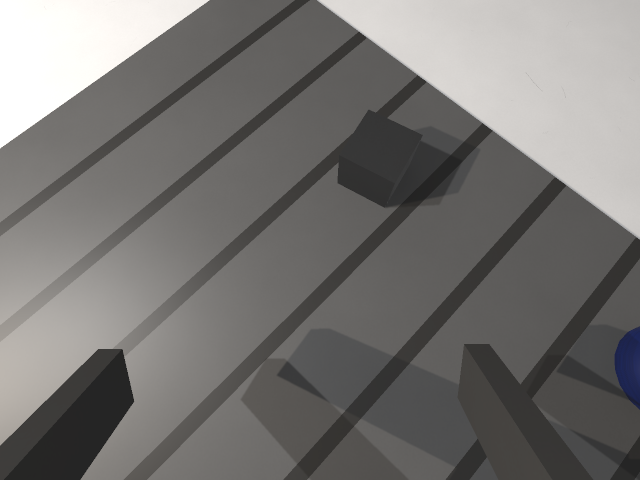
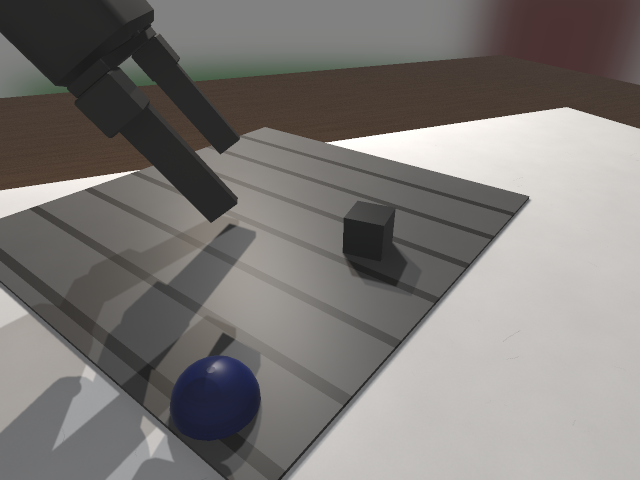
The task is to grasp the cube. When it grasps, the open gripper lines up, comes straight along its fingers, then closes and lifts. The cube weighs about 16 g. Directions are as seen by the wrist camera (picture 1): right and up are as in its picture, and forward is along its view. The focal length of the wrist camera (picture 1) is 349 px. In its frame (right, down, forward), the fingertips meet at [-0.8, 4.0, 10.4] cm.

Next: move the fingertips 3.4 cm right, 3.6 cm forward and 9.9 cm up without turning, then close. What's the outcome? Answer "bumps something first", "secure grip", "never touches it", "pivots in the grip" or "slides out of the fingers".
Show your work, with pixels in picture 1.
Open fingertips: [262, 94] and [509, 89]
Their height above the table: 3.7 cm
Way in: clear.
Between the pads: nothing. They close 0.7 cm short of it.
Answer: never touches it
